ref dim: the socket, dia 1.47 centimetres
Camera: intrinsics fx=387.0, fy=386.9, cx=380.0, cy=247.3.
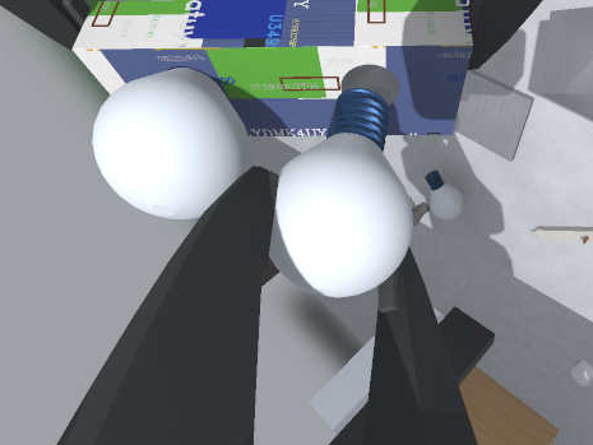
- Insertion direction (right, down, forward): [0.00, -0.91, 0.41]

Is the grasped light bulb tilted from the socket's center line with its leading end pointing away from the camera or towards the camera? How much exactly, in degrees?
0°
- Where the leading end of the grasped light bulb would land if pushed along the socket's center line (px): (363, 94)
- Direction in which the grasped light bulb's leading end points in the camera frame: [0.14, -0.90, 0.41]

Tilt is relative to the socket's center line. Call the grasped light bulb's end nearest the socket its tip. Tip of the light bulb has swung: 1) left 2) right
2
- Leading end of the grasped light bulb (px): (363, 108)
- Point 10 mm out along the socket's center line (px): (369, 120)
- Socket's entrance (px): (370, 88)
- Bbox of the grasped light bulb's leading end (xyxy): [336, 87, 389, 127]
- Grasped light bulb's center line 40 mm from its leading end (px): (331, 254)
